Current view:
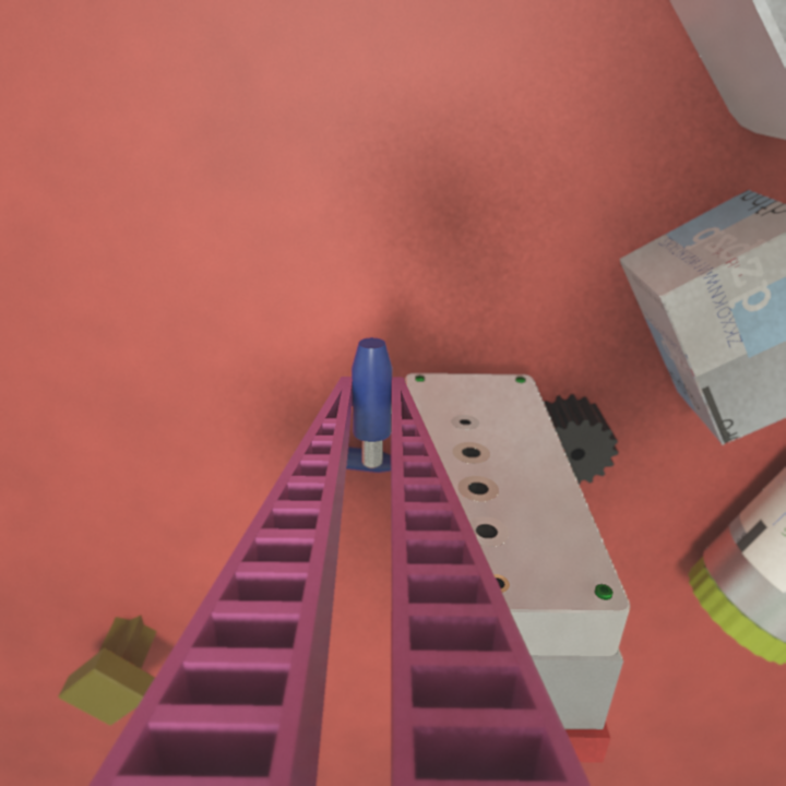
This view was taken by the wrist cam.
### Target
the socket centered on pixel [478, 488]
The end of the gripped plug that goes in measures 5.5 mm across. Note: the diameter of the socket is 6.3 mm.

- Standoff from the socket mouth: 8.7 mm
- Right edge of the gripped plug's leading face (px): [378, 464]
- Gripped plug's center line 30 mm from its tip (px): [371, 370]
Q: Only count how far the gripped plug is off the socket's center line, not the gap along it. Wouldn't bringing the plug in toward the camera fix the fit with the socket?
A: No
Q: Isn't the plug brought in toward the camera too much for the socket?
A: Yes
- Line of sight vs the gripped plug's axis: 54°
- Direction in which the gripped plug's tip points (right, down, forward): [-0.01, 0.87, 0.49]
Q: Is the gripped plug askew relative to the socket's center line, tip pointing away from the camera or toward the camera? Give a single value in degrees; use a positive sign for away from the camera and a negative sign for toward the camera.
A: 0
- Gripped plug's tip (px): [372, 463]
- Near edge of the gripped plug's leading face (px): [371, 467]
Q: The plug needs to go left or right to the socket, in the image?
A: Right
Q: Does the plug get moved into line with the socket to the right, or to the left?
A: right
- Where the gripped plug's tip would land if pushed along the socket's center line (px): [372, 488]
